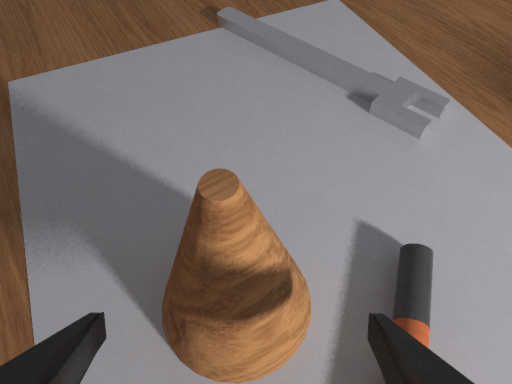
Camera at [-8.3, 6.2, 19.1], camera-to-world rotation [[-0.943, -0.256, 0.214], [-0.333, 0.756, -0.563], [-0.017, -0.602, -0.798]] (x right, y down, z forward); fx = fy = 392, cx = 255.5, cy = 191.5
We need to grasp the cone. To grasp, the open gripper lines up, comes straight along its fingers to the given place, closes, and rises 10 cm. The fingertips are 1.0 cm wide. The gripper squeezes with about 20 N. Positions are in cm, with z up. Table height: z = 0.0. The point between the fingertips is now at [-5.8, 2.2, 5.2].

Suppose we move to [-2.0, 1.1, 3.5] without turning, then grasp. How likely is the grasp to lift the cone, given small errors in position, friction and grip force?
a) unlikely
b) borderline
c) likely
a

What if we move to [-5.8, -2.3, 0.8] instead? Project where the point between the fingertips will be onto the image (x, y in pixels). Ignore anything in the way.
[272, 270]

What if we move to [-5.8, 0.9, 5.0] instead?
[248, 295]

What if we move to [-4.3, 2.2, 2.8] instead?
[203, 331]

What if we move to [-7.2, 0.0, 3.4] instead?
[288, 300]

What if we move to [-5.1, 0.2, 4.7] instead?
[235, 275]

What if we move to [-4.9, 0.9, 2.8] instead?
[230, 308]
